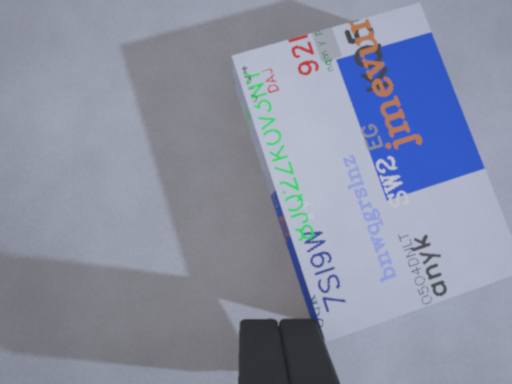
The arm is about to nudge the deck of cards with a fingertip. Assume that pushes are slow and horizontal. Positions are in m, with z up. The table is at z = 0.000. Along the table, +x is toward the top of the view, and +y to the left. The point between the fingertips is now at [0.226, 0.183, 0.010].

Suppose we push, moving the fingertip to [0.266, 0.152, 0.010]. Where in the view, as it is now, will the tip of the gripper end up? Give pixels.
[378, 217]

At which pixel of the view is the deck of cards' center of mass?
[364, 166]

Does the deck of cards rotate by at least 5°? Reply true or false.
true

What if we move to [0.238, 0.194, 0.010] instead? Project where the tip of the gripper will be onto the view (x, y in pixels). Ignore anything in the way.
[237, 312]

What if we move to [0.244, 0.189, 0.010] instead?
[255, 293]

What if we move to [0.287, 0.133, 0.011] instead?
[435, 149]

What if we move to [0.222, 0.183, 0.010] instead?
[277, 374]
